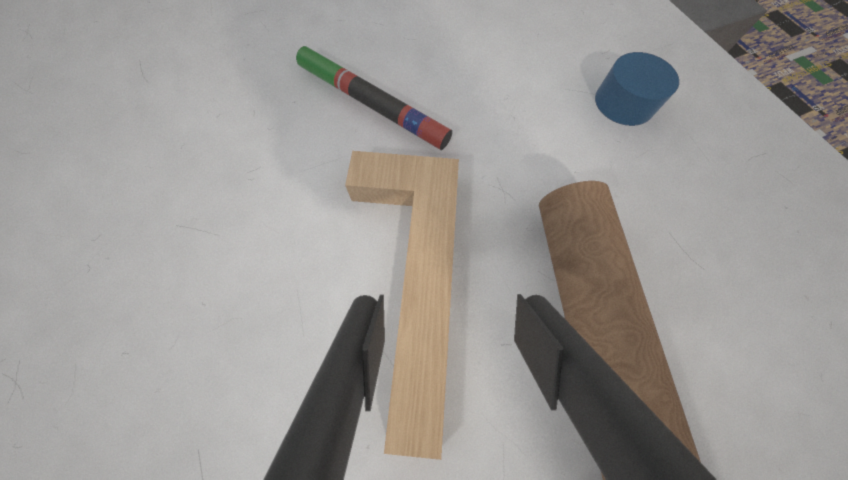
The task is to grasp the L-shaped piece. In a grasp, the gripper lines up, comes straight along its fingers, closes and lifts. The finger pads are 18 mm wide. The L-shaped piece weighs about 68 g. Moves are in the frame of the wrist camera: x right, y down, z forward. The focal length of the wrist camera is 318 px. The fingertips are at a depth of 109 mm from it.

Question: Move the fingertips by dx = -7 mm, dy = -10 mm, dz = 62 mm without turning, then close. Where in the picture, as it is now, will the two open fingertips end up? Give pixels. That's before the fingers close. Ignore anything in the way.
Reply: [385, 271] and [469, 271]

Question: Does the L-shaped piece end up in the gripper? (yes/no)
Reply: no
